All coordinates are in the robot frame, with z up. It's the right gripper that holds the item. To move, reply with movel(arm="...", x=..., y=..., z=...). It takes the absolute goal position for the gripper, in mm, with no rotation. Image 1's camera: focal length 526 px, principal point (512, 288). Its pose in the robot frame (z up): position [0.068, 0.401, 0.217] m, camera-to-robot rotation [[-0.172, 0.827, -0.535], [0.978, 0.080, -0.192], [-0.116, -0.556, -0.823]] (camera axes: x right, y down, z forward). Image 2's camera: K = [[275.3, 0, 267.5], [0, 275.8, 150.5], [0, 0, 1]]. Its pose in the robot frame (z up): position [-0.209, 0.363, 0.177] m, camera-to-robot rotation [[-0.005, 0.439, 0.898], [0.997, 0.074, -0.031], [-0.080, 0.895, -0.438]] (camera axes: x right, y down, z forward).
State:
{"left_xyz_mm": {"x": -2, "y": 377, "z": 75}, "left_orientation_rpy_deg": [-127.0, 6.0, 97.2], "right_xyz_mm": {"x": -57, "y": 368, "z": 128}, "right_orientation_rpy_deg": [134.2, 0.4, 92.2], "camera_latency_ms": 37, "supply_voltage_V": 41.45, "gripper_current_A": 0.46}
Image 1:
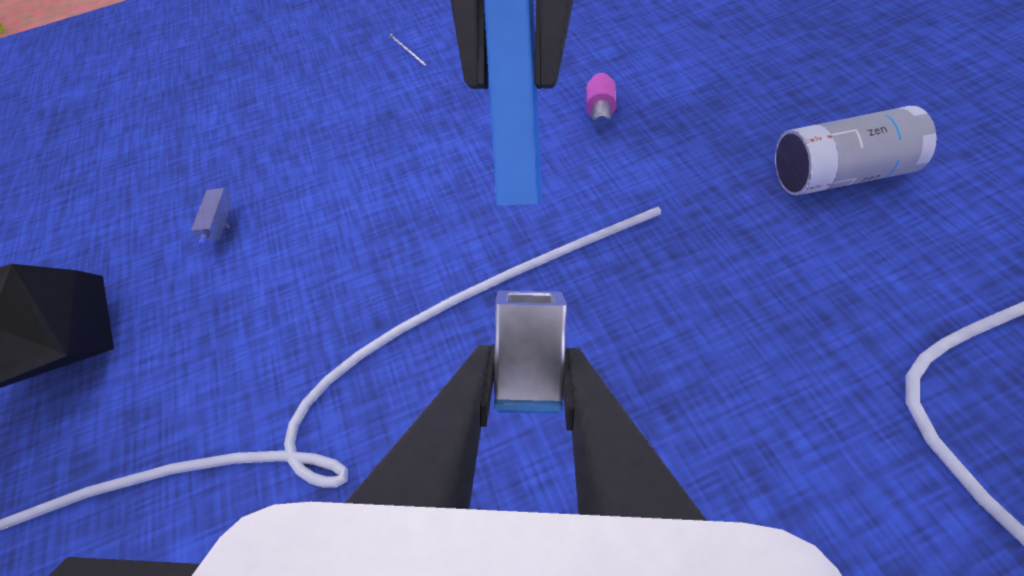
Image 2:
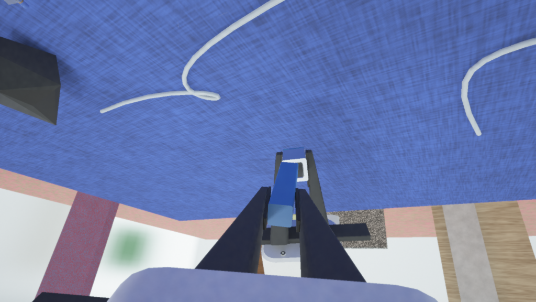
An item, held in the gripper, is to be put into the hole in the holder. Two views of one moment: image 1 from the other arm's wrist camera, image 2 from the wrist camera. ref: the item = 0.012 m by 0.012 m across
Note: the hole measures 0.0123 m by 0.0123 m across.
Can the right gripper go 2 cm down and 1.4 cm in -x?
movel(arm="right", x=-71, y=368, z=108)
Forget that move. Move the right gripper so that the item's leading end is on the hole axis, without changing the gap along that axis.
movel(arm="right", x=-50, y=374, z=135)
